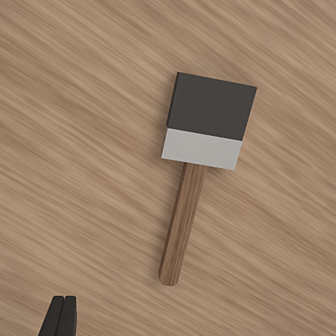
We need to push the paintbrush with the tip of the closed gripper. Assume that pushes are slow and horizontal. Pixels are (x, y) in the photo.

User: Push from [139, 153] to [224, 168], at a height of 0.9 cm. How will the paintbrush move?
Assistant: It slides along with almost no turn.
